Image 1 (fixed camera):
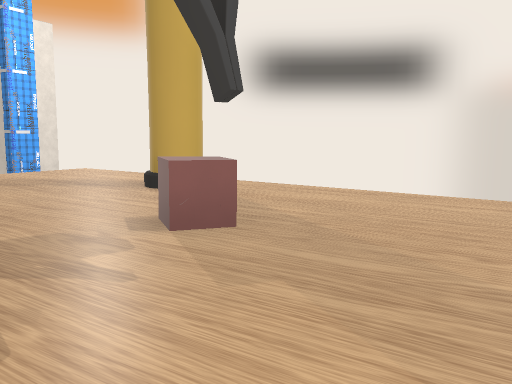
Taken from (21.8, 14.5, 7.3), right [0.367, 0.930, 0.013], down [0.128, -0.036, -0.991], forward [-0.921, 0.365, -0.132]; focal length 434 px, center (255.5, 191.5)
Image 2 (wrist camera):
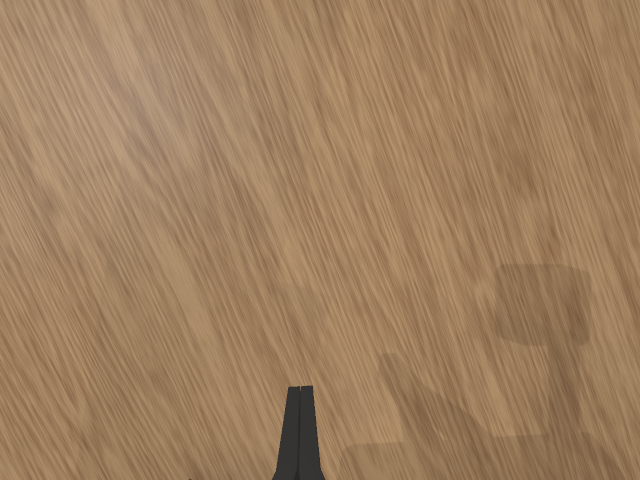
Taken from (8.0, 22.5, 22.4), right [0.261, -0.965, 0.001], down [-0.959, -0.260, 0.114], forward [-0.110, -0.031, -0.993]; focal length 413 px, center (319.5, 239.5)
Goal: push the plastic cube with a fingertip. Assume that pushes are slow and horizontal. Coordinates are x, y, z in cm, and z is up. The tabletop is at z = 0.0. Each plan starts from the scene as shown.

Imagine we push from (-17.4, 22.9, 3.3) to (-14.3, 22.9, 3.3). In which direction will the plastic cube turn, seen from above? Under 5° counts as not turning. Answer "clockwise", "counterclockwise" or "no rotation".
no rotation

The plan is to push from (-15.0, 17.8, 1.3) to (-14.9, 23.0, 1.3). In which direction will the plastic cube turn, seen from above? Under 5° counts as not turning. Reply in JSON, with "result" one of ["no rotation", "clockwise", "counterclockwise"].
{"result": "clockwise"}

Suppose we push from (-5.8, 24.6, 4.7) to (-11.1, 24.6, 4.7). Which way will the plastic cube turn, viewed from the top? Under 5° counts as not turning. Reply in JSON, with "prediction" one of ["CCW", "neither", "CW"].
{"prediction": "CCW"}

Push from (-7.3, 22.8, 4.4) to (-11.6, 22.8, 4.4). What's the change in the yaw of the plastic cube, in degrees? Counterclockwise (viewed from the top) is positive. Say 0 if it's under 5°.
0

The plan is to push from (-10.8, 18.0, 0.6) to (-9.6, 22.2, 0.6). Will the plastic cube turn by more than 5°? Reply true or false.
true

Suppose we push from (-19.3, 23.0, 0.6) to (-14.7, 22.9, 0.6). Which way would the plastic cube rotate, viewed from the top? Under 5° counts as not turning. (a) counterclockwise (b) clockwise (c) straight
c
